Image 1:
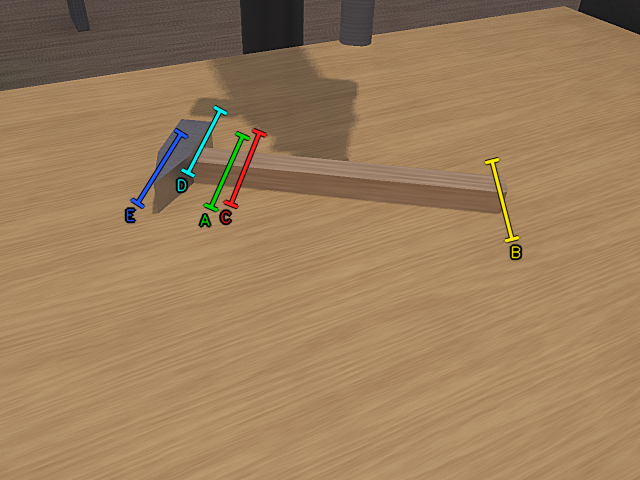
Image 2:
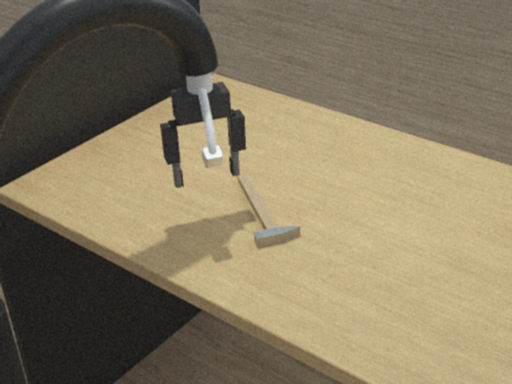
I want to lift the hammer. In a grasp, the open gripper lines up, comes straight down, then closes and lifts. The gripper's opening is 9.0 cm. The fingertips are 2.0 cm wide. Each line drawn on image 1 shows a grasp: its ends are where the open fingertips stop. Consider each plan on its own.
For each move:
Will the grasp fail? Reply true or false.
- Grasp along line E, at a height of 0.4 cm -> true
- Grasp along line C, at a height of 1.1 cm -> false
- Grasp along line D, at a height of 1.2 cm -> true
